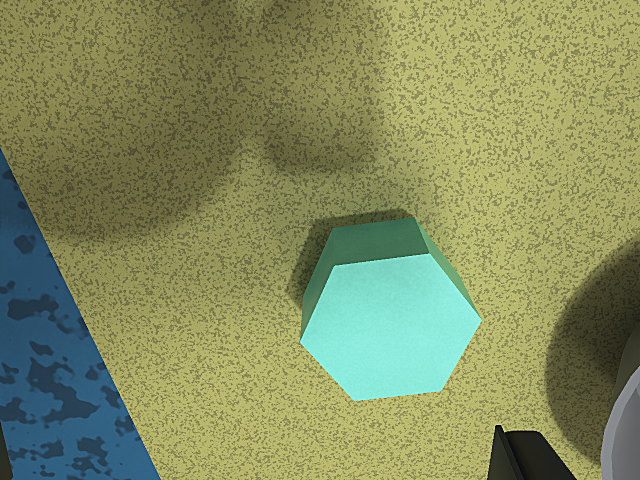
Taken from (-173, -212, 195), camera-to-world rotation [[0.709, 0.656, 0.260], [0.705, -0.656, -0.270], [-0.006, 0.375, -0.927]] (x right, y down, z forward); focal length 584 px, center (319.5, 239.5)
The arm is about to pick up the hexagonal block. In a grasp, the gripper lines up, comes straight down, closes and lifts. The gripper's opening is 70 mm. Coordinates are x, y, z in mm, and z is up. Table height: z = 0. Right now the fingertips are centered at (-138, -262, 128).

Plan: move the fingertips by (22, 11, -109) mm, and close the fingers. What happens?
A finger catches its edge, and pushes it aside.

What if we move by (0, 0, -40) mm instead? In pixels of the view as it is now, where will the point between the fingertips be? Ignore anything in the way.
(271, 313)

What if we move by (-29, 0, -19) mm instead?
(129, 266)

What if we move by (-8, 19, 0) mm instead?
(301, 339)

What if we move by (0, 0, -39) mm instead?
(271, 317)
